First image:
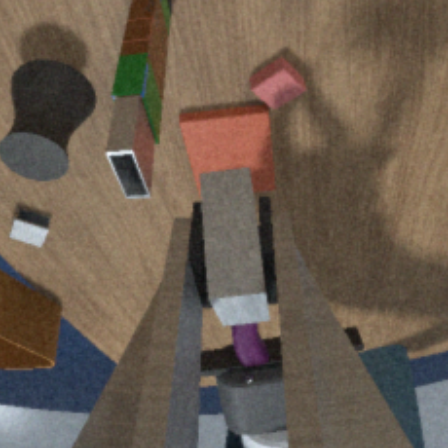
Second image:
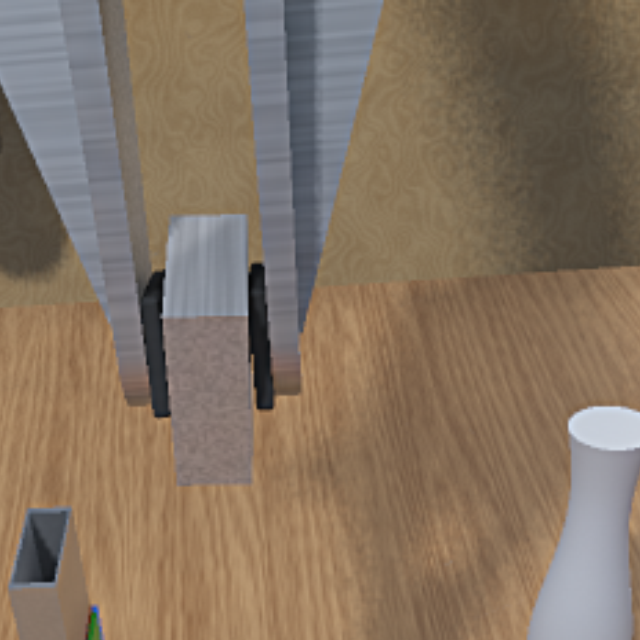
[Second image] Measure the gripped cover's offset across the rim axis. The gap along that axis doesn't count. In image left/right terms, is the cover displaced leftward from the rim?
No
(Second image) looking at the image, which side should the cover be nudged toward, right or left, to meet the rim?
left
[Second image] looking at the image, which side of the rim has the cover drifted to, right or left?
right
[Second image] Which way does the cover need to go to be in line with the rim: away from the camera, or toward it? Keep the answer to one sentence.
It needs to go toward the camera.
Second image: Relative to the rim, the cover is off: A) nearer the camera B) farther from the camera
B
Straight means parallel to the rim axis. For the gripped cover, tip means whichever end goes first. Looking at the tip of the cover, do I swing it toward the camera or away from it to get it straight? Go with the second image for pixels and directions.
Toward
